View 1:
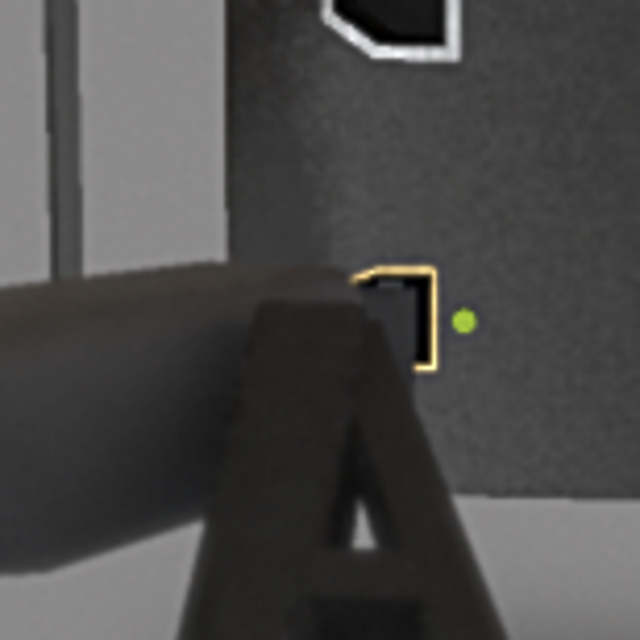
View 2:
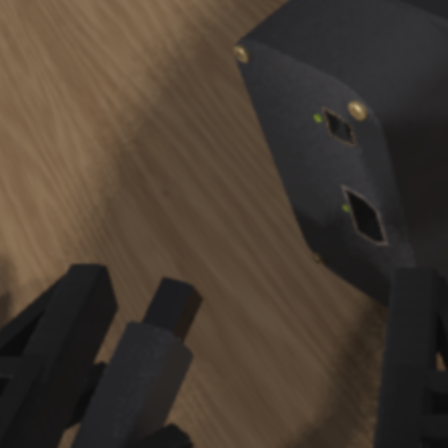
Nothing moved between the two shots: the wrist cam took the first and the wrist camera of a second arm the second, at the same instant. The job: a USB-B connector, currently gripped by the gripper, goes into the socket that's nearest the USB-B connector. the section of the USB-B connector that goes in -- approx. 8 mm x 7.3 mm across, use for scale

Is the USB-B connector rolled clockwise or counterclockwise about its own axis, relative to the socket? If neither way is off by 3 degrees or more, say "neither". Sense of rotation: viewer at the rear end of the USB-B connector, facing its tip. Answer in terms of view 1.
neither
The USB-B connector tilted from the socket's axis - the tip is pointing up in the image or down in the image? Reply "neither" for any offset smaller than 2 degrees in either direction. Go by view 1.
Down
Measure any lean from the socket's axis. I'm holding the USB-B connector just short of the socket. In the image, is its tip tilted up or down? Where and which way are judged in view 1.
Down
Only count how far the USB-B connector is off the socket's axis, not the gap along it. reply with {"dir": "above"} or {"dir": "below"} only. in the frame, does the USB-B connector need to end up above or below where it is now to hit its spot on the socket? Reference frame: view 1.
{"dir": "below"}
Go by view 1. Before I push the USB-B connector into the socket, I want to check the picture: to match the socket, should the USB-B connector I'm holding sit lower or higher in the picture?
lower
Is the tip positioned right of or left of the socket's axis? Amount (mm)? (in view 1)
4.0 mm right
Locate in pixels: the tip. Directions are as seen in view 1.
(366, 346)
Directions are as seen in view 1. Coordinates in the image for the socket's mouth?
(388, 318)
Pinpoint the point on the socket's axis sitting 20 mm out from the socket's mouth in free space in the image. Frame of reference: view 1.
(360, 365)
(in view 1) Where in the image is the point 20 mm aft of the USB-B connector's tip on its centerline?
(202, 382)
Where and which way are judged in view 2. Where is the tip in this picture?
(184, 288)
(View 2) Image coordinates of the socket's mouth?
(339, 128)
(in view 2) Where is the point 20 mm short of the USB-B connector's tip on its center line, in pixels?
(146, 372)
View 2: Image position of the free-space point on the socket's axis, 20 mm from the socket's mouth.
(277, 187)
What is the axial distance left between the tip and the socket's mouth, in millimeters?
47.9
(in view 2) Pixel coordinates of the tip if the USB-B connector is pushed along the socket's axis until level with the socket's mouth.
(334, 143)
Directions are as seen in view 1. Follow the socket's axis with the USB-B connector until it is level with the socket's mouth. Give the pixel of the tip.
(433, 238)
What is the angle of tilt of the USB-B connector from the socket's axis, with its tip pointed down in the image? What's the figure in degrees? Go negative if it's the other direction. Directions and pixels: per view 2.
-18.4
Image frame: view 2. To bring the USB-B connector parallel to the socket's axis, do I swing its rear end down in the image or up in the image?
Up
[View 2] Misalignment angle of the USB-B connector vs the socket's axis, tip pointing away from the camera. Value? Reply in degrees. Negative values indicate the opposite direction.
10.4
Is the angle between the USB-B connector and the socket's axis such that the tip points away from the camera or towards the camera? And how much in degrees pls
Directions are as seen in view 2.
10.4 degrees away
